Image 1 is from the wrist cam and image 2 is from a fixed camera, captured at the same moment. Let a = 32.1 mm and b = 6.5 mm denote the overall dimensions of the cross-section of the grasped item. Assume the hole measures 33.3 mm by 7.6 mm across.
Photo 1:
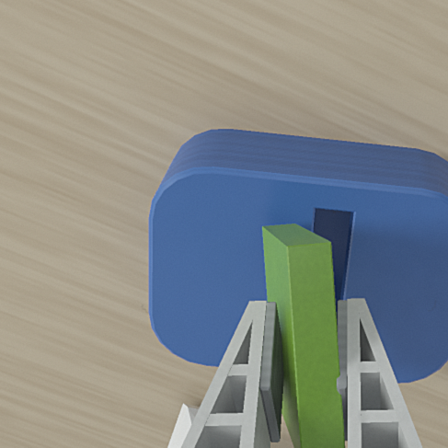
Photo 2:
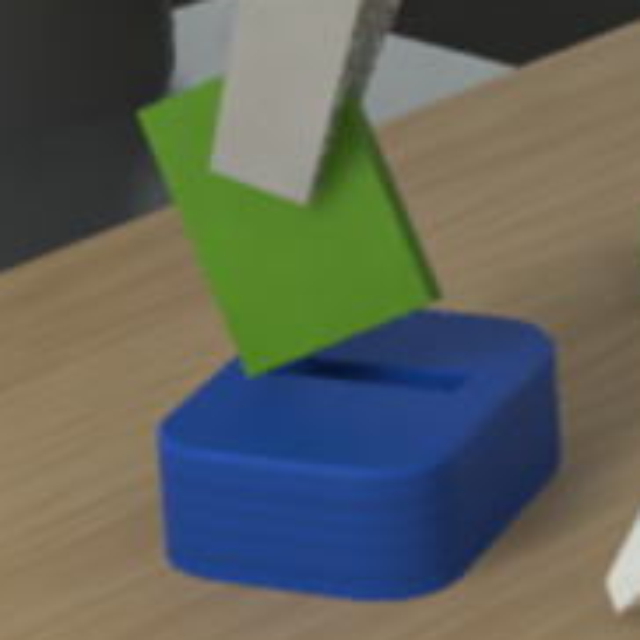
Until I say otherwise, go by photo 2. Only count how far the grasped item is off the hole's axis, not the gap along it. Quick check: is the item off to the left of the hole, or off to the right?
It's off to the left.

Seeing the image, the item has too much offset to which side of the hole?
The left

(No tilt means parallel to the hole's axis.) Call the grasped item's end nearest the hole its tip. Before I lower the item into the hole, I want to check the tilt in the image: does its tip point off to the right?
Yes

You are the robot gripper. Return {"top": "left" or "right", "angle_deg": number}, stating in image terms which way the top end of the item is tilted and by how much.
{"top": "left", "angle_deg": 19.4}

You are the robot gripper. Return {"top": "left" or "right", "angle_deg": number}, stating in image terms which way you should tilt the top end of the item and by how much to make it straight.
{"top": "right", "angle_deg": 19.4}

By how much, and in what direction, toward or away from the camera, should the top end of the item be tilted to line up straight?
19.7° toward the camera

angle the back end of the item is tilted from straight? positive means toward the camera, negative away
-19.7°

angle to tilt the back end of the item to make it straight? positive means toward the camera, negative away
+19.7°

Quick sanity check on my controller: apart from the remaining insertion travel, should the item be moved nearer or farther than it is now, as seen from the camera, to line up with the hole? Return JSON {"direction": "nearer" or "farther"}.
{"direction": "farther"}

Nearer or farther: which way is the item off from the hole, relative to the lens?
Nearer

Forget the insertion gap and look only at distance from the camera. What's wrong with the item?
Too close to the camera.
